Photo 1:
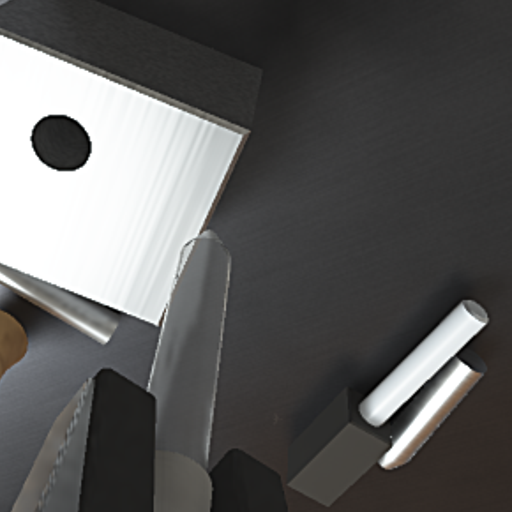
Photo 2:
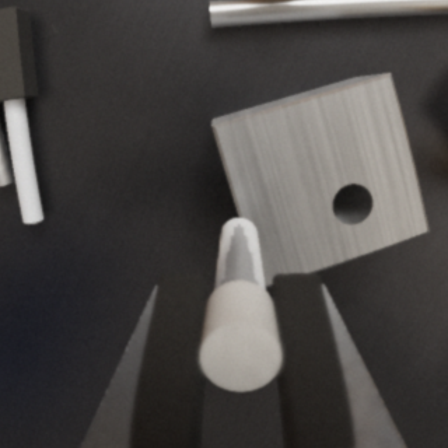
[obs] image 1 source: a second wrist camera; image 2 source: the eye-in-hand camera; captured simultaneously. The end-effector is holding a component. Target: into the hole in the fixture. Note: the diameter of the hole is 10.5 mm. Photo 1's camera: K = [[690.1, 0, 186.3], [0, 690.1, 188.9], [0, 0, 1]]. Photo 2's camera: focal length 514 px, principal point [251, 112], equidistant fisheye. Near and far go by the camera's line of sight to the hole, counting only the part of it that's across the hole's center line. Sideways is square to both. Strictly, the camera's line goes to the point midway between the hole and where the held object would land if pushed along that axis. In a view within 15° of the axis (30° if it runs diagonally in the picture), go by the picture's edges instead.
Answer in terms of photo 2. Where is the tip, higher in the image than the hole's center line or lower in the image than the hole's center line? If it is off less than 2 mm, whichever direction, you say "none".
Lower
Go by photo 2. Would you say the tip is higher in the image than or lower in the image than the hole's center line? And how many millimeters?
Lower, 4.2 mm
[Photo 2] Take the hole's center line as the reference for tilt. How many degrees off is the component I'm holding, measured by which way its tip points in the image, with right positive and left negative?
2°
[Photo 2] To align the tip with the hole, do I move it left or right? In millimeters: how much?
Right, 28.2 mm
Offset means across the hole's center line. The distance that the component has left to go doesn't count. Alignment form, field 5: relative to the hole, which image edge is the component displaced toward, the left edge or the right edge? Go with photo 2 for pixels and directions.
Left edge
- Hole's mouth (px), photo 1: [61, 143]
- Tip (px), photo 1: [209, 235]
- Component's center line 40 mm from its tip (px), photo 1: [176, 421]
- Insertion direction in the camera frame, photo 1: [0.16, -0.45, 0.88]
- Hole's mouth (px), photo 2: [352, 204]
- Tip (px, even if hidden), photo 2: [239, 227]
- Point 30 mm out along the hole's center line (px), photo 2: [393, 236]
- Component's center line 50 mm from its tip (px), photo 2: [240, 315]
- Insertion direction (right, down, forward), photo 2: [-0.07, -0.03, 1.00]
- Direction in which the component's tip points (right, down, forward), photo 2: [-0.03, -0.03, 1.00]
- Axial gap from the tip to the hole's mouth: 2.9 mm
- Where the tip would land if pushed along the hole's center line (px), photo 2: [238, 224]
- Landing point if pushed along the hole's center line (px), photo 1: [211, 226]
